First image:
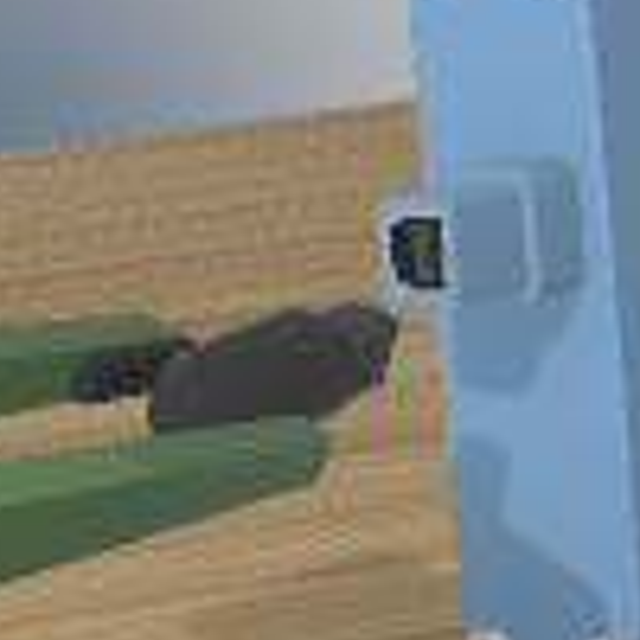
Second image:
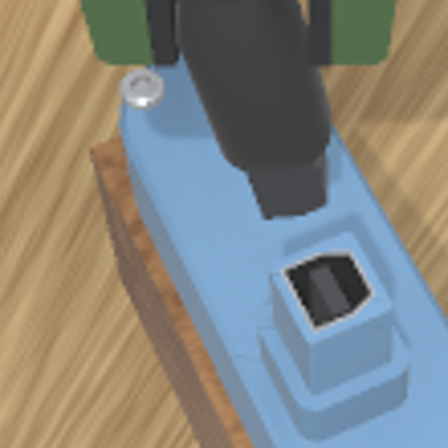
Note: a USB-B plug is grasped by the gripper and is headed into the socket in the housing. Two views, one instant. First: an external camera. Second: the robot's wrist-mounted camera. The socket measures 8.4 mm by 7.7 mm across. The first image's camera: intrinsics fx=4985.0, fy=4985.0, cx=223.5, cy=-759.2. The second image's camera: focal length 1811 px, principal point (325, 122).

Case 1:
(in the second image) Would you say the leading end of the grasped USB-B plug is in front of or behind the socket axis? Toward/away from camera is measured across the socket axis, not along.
Behind
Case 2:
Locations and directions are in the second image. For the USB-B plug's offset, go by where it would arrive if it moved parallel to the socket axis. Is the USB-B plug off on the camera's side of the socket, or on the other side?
the other side
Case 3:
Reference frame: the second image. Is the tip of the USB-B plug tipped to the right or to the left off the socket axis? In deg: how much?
Right, 8 degrees
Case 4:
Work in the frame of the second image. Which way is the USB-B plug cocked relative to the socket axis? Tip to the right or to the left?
Right
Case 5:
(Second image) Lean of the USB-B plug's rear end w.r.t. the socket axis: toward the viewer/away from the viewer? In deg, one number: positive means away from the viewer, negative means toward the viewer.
-1
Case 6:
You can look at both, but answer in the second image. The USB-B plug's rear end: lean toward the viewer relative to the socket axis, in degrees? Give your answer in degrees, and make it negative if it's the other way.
1
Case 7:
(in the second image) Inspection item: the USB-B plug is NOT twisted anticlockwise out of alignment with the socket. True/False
True
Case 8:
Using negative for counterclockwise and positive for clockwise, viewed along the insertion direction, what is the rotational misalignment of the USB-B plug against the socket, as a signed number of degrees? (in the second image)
+25°
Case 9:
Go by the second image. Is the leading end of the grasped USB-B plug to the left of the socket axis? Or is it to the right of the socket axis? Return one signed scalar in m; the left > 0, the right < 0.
0.0031
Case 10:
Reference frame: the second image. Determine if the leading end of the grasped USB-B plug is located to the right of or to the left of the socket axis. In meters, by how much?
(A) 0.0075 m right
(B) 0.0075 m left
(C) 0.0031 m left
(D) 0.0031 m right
C
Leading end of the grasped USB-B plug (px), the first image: (366, 337)
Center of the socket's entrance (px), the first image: (417, 253)
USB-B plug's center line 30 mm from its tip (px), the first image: (225, 397)
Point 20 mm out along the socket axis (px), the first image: (306, 282)
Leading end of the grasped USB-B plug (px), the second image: (296, 187)
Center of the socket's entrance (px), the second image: (330, 286)
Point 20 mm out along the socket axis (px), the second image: (325, 193)
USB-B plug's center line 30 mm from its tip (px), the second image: (242, 32)
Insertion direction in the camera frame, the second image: [0.03, 0.57, 0.82]
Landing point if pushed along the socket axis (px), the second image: (300, 236)
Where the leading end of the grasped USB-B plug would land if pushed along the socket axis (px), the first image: (424, 321)
